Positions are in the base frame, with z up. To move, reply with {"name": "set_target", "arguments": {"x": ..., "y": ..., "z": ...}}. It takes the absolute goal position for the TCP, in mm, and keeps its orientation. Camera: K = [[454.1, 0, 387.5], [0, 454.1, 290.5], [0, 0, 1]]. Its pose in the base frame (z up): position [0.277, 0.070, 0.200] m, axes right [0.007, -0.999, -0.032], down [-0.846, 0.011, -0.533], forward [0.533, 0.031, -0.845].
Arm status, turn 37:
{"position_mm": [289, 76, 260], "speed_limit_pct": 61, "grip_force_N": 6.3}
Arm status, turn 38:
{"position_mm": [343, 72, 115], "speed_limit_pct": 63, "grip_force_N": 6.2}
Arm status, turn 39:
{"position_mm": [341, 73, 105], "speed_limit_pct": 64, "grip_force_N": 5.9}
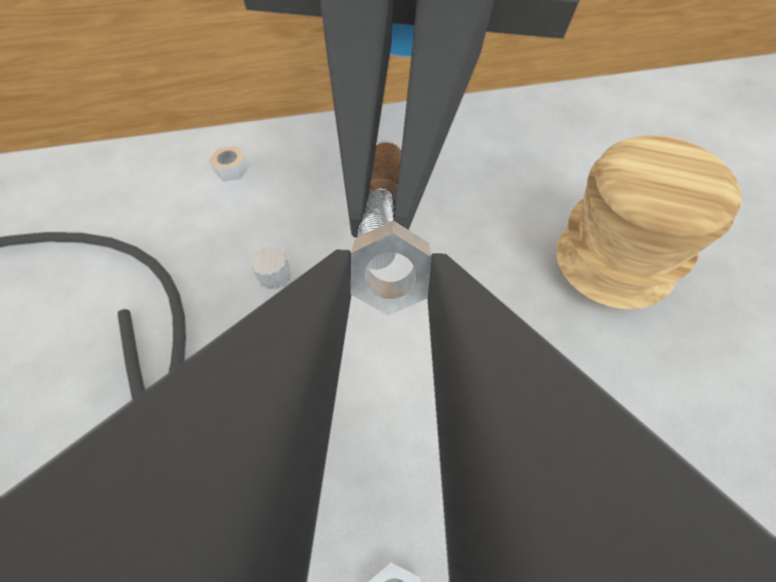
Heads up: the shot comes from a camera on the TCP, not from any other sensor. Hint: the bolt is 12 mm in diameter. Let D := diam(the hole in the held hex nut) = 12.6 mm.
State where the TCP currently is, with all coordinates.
[341, 73, 105]
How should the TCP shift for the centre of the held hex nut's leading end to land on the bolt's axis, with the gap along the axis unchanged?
{"name": "set_target", "arguments": {"x": 341, "y": 77, "z": 105}}
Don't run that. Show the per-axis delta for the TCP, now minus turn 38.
[-2, 1, -10]
